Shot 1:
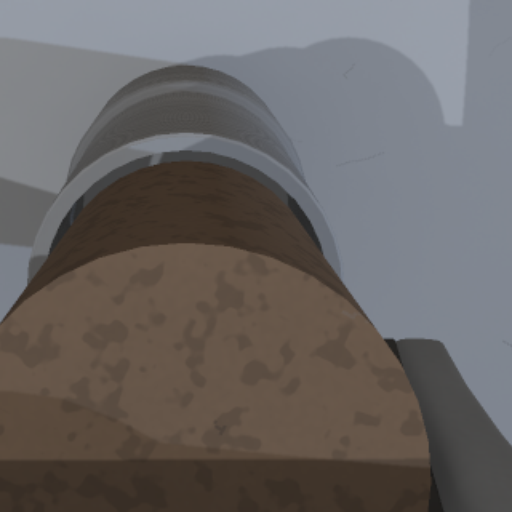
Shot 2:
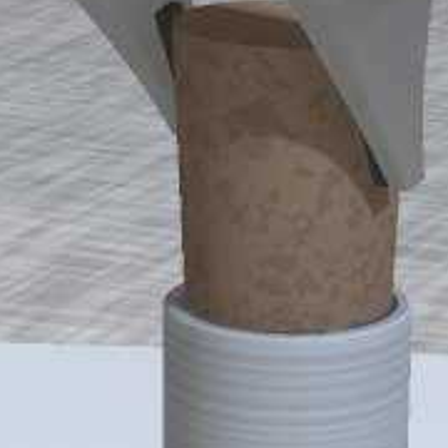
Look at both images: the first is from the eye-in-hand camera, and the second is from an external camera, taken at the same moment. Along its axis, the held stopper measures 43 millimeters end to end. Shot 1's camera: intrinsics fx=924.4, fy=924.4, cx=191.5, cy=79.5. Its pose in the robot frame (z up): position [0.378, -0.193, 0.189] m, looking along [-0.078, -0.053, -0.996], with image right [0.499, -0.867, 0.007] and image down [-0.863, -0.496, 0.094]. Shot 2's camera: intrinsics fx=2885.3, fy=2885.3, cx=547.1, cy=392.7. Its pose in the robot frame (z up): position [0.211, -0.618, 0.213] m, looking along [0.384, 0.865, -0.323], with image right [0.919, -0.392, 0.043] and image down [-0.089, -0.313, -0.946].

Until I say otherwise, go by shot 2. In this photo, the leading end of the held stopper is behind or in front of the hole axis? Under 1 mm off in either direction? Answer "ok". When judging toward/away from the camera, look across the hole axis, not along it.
ok

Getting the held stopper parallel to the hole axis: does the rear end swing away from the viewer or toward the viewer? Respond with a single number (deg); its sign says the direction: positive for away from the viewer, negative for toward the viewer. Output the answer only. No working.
0

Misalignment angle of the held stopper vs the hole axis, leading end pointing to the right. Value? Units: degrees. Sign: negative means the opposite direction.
0

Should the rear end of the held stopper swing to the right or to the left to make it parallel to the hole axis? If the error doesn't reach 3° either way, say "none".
none
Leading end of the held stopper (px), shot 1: [186, 292]
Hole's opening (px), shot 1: [186, 291]
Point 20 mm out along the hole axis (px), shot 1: [186, 356]
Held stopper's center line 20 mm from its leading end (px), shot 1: [186, 357]
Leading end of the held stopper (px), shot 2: [288, 299]
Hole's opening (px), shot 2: [288, 300]
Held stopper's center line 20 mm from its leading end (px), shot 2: [289, 174]
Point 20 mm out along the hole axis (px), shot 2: [290, 175]
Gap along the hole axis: 0.2 mm
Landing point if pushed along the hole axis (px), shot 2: [288, 300]
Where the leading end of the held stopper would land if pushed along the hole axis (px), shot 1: [186, 291]
